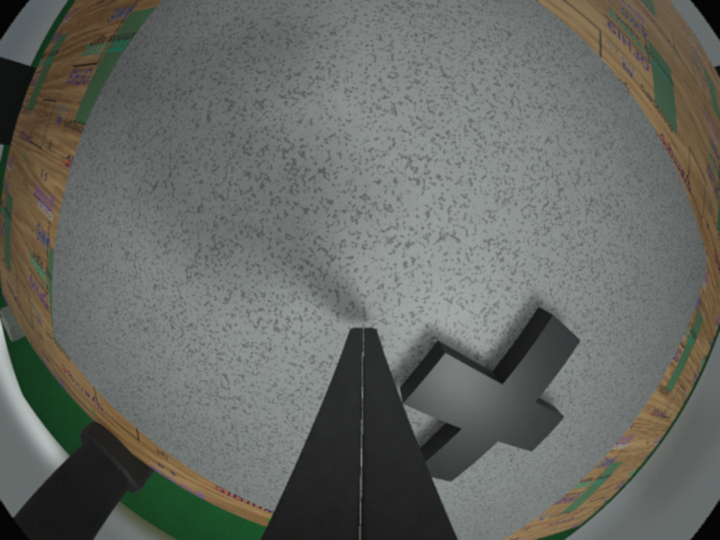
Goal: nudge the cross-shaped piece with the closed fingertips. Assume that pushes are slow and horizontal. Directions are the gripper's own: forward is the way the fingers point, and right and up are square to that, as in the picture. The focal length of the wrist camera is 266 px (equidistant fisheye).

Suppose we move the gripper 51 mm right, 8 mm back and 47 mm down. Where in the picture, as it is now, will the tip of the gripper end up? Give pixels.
(464, 412)

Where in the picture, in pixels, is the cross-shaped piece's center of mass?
(495, 408)

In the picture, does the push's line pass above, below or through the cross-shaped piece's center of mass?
Below it

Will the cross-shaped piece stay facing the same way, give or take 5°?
No
